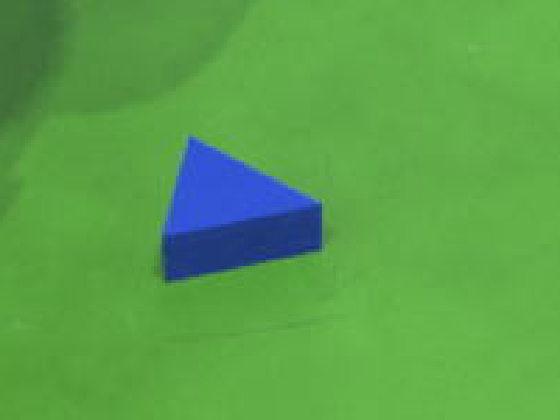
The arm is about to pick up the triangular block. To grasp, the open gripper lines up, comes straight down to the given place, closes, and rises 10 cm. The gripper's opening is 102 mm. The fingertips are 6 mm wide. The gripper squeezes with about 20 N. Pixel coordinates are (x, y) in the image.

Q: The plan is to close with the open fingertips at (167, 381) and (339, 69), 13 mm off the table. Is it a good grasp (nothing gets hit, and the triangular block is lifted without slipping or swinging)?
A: Yes.
